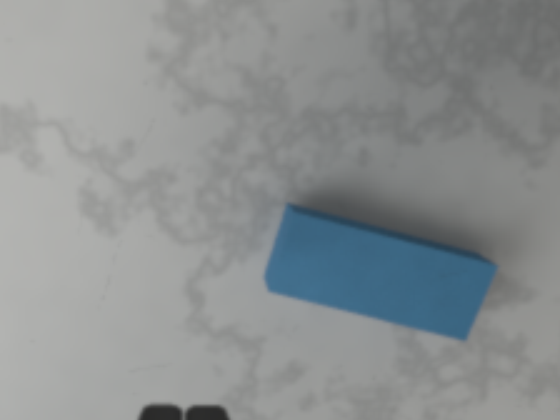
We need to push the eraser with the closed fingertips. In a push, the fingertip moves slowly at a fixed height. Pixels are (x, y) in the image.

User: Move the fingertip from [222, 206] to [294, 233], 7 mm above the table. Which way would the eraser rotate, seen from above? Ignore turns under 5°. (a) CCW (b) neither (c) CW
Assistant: b
